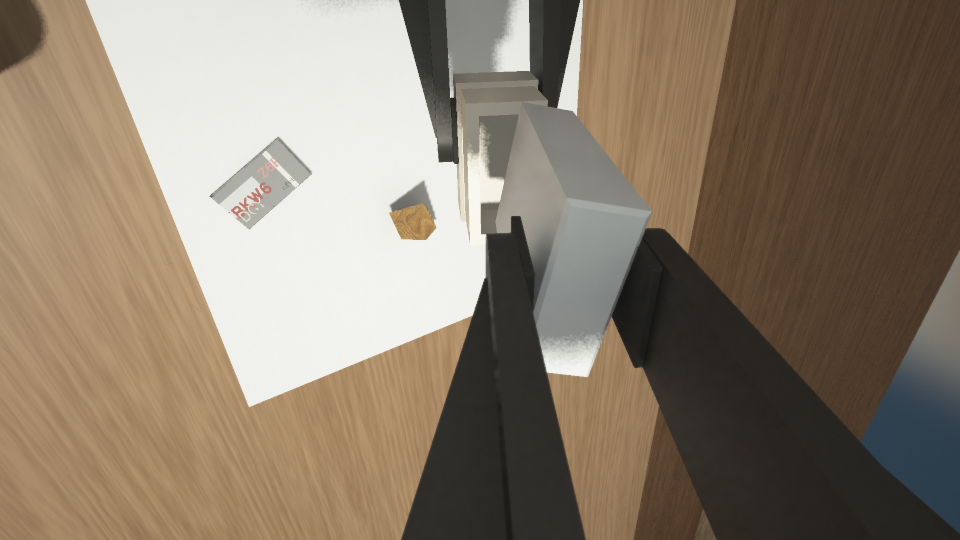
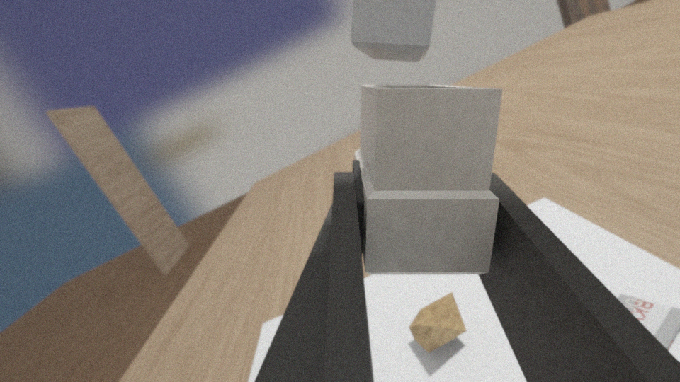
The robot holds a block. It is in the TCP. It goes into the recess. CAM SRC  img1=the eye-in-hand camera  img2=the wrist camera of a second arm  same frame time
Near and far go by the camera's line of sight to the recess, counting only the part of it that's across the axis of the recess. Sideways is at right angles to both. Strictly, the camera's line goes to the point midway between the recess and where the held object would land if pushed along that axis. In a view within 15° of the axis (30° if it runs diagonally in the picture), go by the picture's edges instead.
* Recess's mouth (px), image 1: [506, 177]
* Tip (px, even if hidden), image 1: [531, 168]
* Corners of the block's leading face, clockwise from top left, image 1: [523, 105], [567, 113], [538, 223], [498, 218]
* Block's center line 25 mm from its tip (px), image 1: [544, 204]
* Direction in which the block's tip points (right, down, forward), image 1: [-0.03, -0.51, 0.86]
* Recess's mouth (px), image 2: [414, 86]
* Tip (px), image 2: [393, 56]
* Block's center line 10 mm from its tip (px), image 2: [398, 6]
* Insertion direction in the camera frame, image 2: [0.00, 0.96, 0.29]
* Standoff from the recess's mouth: 7 mm
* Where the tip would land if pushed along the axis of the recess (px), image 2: [392, 87]
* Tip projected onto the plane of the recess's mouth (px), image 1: [527, 160]
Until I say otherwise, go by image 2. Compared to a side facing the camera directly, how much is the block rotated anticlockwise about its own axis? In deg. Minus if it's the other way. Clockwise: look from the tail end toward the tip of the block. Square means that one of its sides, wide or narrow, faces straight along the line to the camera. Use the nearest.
-3
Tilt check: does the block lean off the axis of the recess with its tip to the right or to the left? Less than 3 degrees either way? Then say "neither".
Left
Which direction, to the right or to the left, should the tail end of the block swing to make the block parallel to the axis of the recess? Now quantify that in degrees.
4 degrees left
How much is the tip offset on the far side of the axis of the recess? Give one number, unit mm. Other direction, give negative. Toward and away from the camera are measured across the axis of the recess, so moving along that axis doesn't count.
-6
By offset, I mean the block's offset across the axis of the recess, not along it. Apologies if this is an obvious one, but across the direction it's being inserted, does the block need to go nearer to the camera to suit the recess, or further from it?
further
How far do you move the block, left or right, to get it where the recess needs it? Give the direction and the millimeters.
5 mm right
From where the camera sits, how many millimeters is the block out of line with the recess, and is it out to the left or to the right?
5 mm, to the left
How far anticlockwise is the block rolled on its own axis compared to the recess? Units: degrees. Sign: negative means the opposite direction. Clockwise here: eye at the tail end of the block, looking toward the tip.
-11
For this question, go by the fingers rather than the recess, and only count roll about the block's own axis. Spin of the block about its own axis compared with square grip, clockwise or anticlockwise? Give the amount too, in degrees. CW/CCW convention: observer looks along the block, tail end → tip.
11 degrees clockwise
